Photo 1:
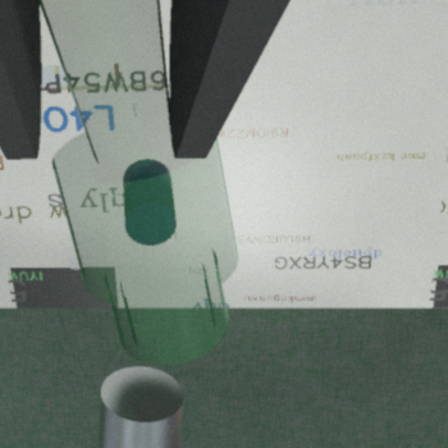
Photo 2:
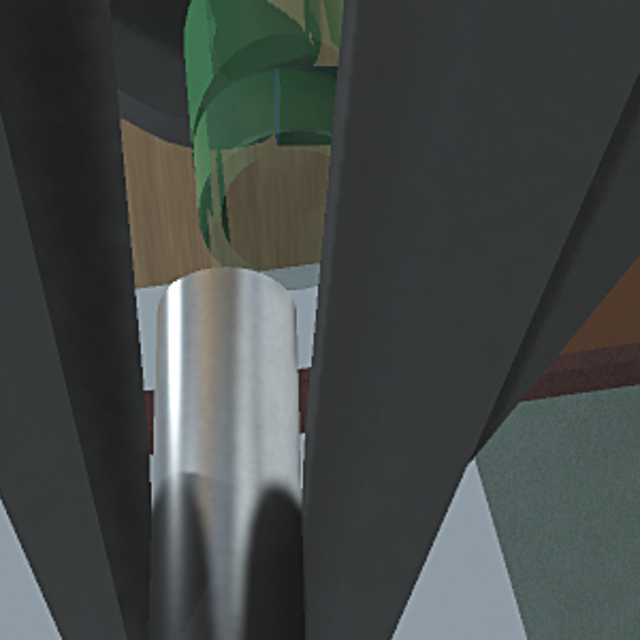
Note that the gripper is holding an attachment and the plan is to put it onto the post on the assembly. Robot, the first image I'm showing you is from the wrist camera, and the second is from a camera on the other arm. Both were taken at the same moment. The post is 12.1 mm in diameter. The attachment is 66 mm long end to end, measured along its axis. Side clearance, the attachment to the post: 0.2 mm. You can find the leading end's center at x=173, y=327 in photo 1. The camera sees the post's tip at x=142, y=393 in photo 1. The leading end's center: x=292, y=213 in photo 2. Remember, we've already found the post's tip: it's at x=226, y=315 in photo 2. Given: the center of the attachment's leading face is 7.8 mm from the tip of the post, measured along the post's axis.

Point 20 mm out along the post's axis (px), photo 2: x=226, y=151
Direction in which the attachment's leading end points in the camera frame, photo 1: [0.21, 0.86, 0.47]

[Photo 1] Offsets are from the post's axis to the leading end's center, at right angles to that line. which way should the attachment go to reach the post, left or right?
left

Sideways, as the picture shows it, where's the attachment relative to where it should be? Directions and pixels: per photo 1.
Too far right
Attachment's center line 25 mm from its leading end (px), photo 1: x=142, y=188
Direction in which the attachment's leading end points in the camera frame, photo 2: [0.05, 0.69, -0.72]

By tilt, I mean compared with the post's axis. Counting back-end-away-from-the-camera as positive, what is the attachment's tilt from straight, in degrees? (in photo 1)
-4 degrees

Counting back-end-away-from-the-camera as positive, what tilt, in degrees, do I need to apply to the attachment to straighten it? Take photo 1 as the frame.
4 degrees
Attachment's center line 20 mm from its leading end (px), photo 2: x=275, y=100
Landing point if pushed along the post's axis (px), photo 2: x=294, y=280
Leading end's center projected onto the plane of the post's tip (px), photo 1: x=170, y=369
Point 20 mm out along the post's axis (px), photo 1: x=150, y=280

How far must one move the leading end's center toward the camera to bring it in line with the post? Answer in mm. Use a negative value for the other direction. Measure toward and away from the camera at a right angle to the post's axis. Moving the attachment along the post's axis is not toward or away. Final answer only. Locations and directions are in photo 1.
6

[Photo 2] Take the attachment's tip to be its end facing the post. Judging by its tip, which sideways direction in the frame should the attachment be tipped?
Left

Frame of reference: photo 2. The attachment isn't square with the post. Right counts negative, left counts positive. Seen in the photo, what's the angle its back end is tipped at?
3°

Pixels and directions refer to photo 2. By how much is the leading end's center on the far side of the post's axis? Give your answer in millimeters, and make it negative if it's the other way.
-4

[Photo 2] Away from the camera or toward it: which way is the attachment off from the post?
toward
